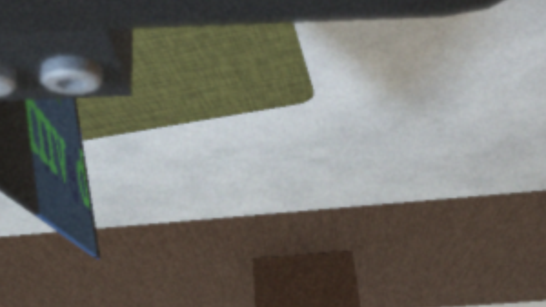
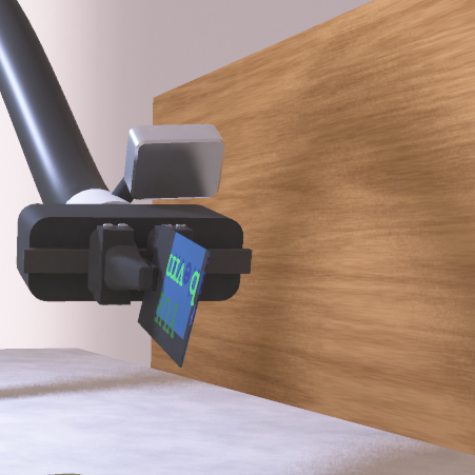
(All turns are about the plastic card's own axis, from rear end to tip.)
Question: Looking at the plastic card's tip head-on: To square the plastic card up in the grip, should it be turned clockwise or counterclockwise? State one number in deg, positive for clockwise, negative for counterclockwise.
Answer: -11

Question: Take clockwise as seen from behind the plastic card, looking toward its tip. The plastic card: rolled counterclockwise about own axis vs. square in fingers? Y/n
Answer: Yes

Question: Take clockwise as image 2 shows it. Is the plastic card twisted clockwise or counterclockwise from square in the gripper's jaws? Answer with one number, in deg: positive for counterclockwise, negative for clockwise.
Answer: -11
